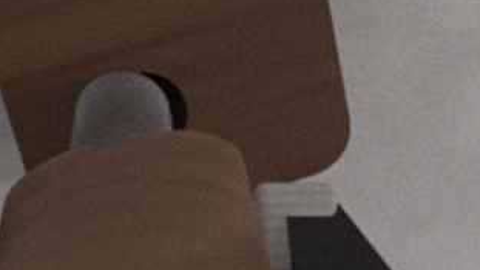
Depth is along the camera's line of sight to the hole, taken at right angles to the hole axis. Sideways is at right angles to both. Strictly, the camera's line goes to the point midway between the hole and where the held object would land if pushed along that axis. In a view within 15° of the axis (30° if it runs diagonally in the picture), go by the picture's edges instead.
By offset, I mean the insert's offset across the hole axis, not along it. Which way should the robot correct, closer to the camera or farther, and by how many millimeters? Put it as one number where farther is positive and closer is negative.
+2 mm

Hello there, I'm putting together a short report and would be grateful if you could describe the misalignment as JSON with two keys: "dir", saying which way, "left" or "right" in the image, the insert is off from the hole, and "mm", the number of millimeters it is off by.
{"dir": "left", "mm": 2}

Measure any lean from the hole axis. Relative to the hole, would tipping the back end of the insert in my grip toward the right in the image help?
Yes
